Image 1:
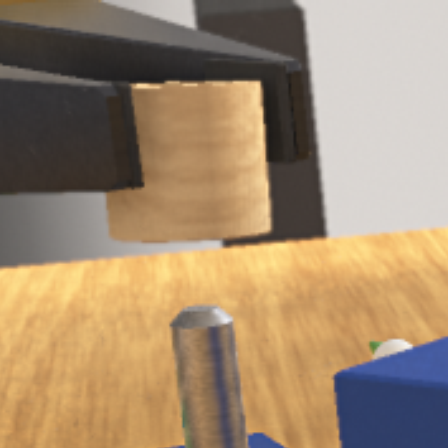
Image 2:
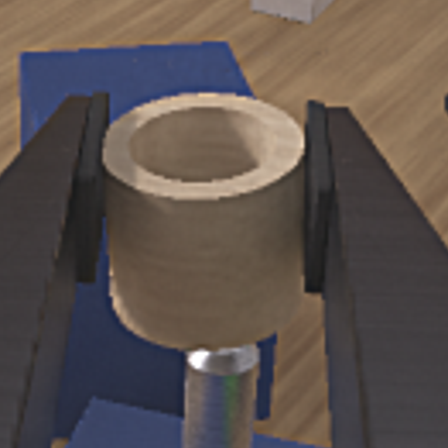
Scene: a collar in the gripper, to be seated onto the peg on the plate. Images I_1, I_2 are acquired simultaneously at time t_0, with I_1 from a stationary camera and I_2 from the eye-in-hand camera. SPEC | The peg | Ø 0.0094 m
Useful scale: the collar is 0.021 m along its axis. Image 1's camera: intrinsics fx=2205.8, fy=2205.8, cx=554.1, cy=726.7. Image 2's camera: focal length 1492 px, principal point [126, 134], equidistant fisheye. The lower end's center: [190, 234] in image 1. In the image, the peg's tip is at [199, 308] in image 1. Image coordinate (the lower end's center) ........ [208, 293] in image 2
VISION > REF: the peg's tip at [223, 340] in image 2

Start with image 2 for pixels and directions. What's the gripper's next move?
Swing the collar's top 4° to the right, pivoting on its lower end. Move the collar 4 mm away from the viewer. Then guide it straight on.
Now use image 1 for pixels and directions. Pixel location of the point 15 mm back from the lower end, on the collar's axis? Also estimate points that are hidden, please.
[182, 128]
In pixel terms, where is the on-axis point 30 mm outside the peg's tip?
[173, 96]
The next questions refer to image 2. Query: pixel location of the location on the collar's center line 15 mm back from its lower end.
[203, 189]
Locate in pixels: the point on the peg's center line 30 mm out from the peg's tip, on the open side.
[235, 133]
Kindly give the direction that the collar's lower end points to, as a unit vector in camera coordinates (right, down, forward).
[0.06, 0.86, 0.50]
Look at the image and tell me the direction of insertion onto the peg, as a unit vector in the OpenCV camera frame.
[-0.01, 0.88, 0.48]
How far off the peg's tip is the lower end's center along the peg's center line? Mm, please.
10 mm
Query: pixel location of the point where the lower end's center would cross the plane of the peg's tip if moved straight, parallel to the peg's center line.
[204, 358]
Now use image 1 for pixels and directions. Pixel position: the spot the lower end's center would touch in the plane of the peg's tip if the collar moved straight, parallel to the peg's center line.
[199, 302]
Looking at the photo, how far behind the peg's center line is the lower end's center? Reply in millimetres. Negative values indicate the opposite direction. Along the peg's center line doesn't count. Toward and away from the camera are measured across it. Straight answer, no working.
5
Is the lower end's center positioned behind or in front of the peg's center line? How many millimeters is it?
Behind, 5 mm
